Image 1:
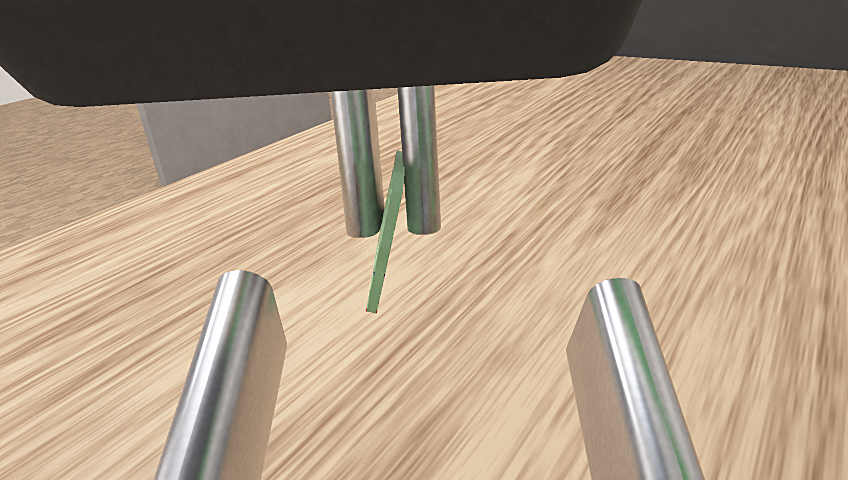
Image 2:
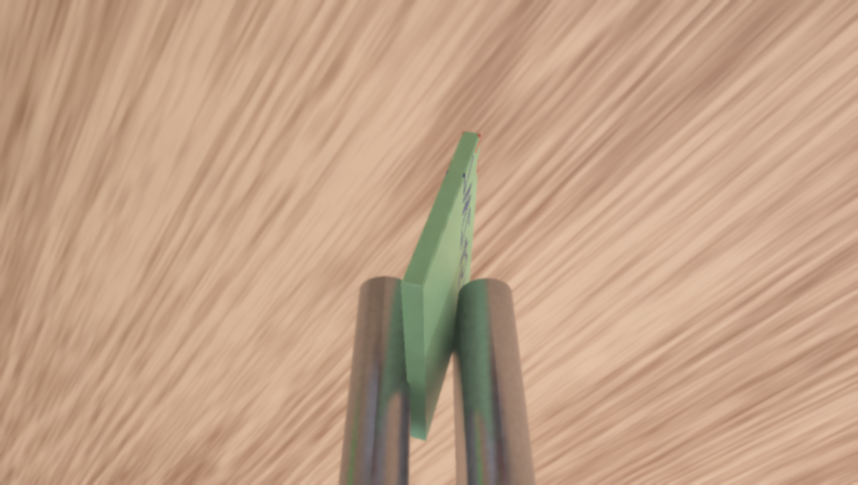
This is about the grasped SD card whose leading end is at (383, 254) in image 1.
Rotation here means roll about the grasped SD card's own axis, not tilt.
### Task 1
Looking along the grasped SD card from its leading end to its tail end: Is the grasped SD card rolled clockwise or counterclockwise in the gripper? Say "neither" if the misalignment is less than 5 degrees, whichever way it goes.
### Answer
Clockwise
